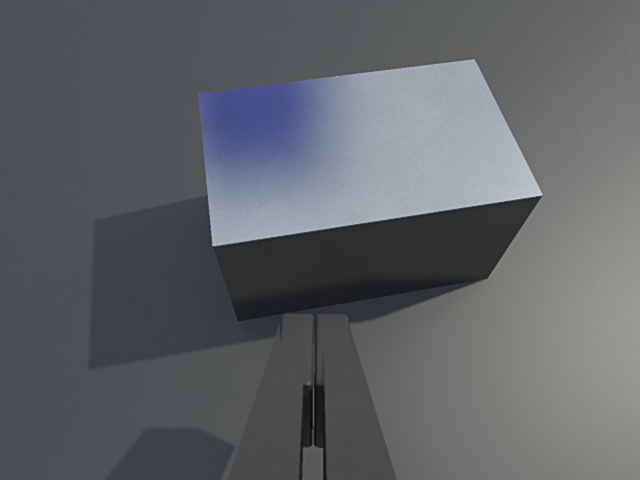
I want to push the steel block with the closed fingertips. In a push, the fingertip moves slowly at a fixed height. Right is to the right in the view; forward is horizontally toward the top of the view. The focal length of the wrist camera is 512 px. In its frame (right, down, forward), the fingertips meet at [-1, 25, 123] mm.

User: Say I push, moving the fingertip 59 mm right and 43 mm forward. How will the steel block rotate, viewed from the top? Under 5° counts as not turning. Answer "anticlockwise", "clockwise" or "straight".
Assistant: anticlockwise

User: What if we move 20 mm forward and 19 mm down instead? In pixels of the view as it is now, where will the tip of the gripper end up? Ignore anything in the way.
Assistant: [314, 296]

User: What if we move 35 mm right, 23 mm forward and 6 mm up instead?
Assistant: [453, 247]

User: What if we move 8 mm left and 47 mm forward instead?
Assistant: [286, 184]
